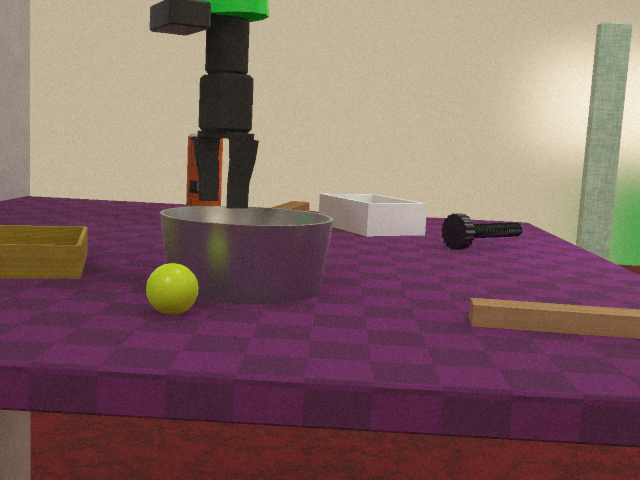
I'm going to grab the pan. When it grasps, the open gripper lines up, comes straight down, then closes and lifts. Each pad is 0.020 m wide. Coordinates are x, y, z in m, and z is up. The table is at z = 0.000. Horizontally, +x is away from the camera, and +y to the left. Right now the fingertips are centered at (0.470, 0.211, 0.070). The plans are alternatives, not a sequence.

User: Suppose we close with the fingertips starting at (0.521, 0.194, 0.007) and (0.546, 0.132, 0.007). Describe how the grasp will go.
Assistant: It swings in the fingers, since they grip too far from its center of mass.

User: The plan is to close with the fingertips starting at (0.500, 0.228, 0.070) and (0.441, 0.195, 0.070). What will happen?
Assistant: The fingers miss it, and close on air.

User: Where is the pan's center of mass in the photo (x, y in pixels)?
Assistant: (248, 259)
